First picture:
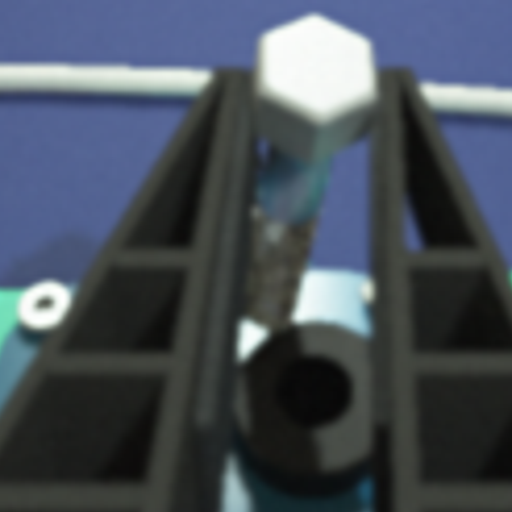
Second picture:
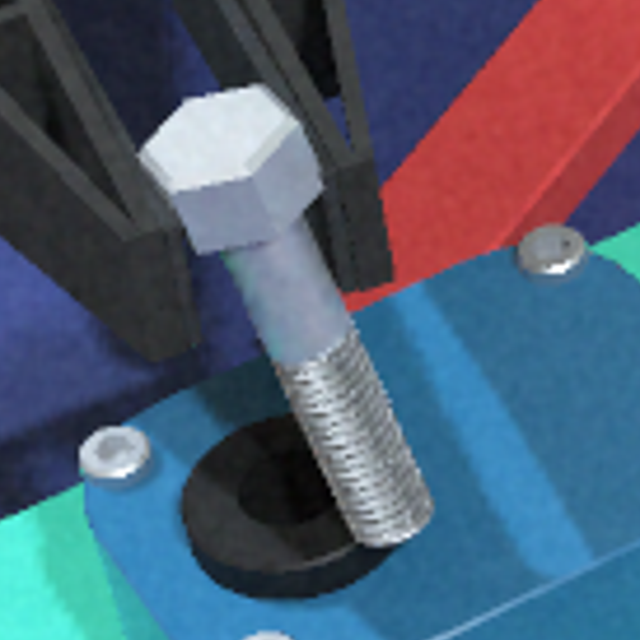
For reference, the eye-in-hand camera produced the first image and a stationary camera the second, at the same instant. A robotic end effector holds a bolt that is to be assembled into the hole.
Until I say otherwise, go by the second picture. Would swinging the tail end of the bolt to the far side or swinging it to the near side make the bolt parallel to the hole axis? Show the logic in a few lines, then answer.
Tip at (393, 518)
30 mm back along its center line: (275, 263)
If it were straight, that would be at (327, 278)
The difference has a component of 32.1 px to the far side
At about 7.95 px/mm, that's 32.1 / 7.95 = 4.0 mm
Its tail end leans asin(4.0 / 30) = 8° that way, so its tip points to the near side
Answer: Near side
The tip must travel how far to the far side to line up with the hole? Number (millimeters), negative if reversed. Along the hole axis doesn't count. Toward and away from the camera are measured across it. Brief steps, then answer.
The second picture: tip at (393, 518), hole at (290, 487)
The first picture: tip at (268, 302), hole at (315, 390)
Let g be the gap along the axis, d the offset away from the second picture's camera, and s the offset to the right in the second picture
s ≈ 8.0 mm
In the second picture it looks -5.0 mm out along the axis: 0.71 g + 0.7 d - 0.01 s = -5.0
In the first picture it looks 9.1 mm out along the axis: 0.6 g - 0.79 d + 0.12 s = 9.1
Solving: g = 1.8 mm, d = -8.9 mm
Answer: 8.9
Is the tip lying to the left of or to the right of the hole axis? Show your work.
Tip at (393, 518), hole at (290, 487)
Gap along the axis ≈ 1.8 mm
Pushed straight in, it lands at (397, 532)
Its miss has a component of 90.6 px right
Scale that way ≈ 11.35 px/mm
Offset = 90.6 / 11.35 = 8.0 mm
Answer: Right
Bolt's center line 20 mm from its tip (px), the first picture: (289, 204)
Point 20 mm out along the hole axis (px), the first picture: (322, 265)
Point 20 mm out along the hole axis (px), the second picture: (245, 330)
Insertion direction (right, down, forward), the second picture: [0.05, 0.65, 0.75]
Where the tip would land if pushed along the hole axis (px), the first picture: (268, 313)
